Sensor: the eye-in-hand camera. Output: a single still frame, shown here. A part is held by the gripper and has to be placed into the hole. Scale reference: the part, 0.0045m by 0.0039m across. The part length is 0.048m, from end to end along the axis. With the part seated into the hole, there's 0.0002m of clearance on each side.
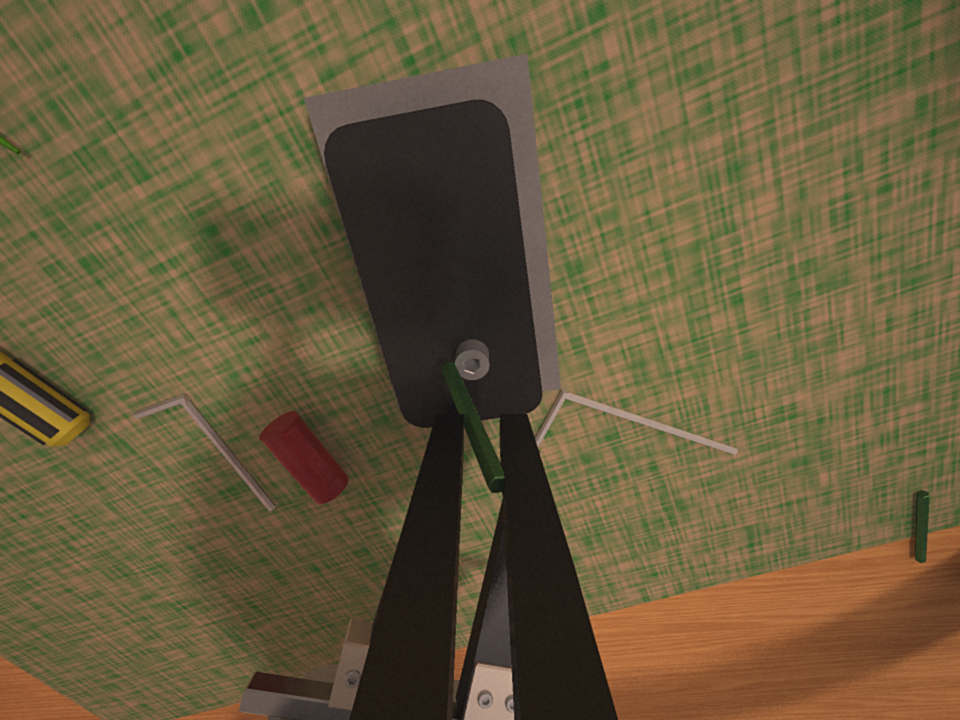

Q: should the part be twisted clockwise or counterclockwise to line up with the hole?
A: clockwise
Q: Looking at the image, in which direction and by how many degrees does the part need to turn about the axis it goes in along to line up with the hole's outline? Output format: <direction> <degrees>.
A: clockwise 13
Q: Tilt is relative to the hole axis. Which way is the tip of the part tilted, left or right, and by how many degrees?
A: Left, 14 degrees
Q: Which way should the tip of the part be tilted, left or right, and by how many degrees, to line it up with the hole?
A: Right, 14 degrees
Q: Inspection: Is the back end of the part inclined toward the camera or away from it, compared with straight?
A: The back end is inclined 3° toward the camera.
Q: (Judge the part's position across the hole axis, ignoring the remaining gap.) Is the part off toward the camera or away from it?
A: away
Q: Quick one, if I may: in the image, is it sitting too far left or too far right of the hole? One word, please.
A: left
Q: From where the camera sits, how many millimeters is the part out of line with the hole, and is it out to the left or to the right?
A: 6.2 mm, to the left
